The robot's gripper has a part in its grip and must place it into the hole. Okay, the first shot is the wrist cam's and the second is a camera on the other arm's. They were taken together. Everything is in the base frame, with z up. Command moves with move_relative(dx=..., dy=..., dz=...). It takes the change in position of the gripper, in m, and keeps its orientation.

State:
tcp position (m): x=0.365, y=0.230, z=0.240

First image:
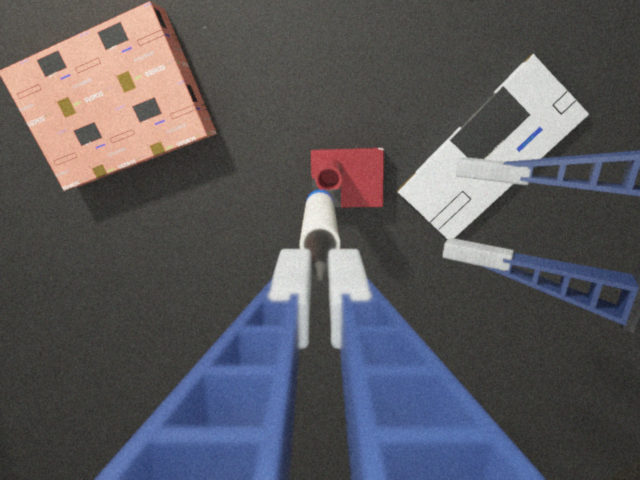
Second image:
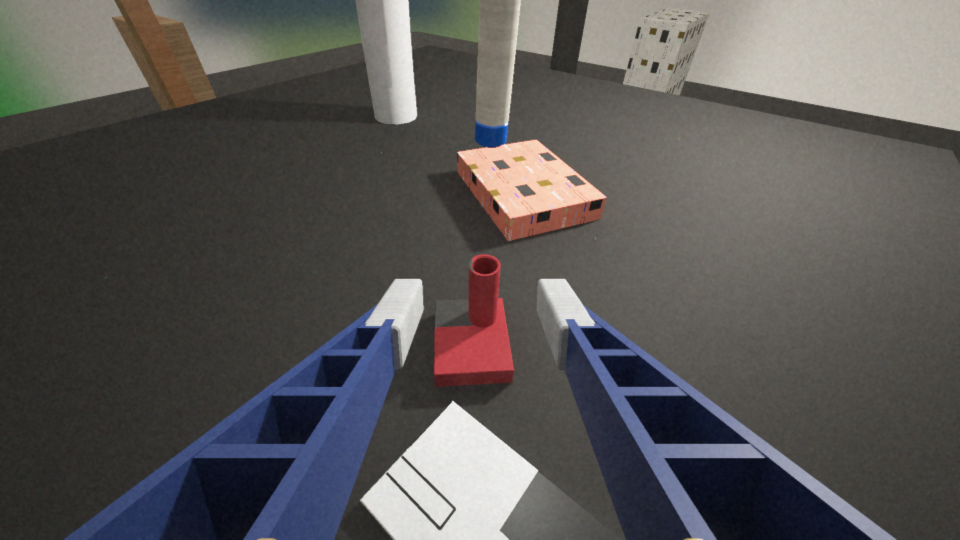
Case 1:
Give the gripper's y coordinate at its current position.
0.230
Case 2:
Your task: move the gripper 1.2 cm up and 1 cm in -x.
move_relative(dx=-0.010, dy=0.000, dz=0.012)
